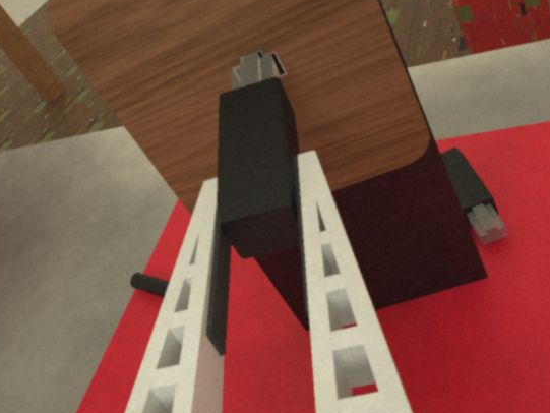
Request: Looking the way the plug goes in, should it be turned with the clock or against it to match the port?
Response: Against it
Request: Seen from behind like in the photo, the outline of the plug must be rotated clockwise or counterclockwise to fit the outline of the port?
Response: counterclockwise
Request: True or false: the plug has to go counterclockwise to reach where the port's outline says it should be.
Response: True.
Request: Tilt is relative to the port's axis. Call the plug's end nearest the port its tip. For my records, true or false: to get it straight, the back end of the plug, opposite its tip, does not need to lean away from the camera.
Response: True
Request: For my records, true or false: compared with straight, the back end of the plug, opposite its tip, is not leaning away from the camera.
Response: False
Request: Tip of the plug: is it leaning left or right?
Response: Left.
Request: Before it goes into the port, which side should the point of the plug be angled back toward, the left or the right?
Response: It should be angled back toward the right.
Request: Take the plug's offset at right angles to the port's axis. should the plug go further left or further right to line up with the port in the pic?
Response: further right
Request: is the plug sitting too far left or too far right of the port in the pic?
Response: too far left
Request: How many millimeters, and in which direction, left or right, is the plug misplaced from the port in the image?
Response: 1.3 mm, left
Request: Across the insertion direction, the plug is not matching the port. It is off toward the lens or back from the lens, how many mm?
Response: Toward the lens, 2.7 mm.
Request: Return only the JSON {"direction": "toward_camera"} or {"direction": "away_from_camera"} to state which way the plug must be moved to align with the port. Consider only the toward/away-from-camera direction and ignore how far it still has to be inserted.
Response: {"direction": "away_from_camera"}
